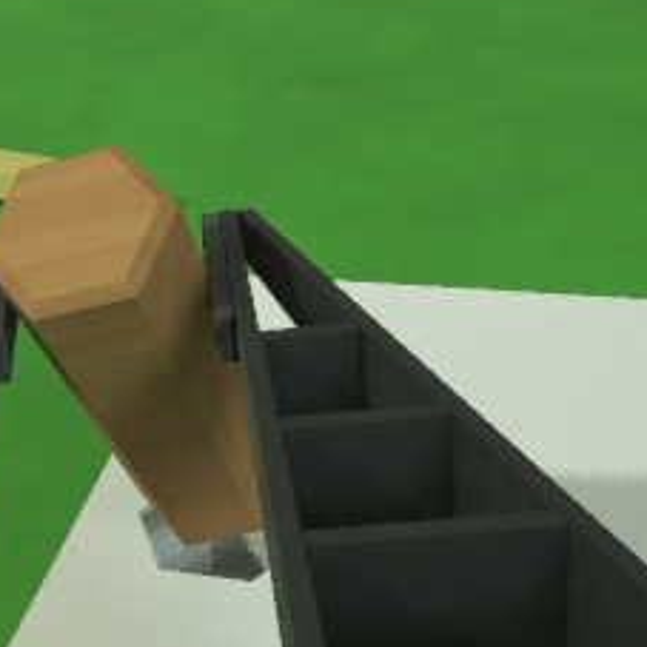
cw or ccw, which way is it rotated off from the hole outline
ccw

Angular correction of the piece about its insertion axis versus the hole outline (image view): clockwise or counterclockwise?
clockwise

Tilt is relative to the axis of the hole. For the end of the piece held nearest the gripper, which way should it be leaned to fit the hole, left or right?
right

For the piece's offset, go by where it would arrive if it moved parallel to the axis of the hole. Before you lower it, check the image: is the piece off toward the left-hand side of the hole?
Yes

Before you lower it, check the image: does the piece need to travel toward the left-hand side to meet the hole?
No

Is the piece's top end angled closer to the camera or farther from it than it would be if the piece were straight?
It's angled closer to the camera.

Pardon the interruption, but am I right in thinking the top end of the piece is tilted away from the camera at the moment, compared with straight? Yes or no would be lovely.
No

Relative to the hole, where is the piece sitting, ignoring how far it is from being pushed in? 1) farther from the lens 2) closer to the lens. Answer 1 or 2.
2

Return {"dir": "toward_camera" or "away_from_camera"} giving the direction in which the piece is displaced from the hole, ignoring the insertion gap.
{"dir": "toward_camera"}
